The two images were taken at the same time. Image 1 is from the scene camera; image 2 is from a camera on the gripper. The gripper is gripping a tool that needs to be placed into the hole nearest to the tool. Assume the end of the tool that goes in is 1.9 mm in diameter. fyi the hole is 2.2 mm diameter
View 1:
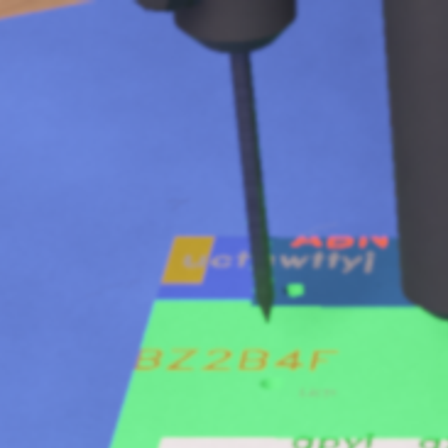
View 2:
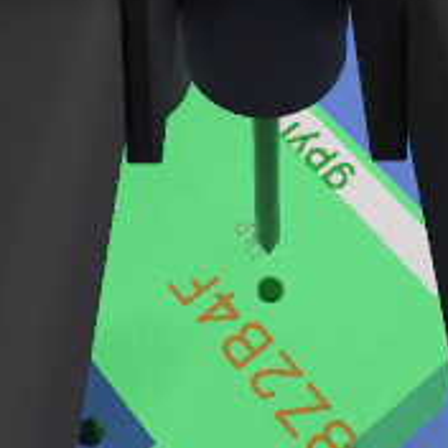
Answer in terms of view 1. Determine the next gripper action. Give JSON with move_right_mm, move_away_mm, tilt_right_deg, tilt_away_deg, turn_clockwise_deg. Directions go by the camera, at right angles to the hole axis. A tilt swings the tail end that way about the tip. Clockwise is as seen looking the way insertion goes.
{"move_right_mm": -0.1, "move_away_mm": 0.0, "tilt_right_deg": 0, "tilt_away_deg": 0, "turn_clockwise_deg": 0}
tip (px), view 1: [267, 323]
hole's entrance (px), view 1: [272, 383]
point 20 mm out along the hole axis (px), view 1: [252, 185]
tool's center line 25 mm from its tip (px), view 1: [240, 65]
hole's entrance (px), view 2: [270, 289]
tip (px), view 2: [268, 253]
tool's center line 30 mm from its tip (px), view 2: [264, 41]
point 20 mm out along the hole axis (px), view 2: [268, 166]
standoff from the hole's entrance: 6.3 mm
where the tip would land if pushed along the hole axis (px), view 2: [268, 288]
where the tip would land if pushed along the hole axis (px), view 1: [273, 383]
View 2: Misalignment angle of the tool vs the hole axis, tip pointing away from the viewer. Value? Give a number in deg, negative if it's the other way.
0.3
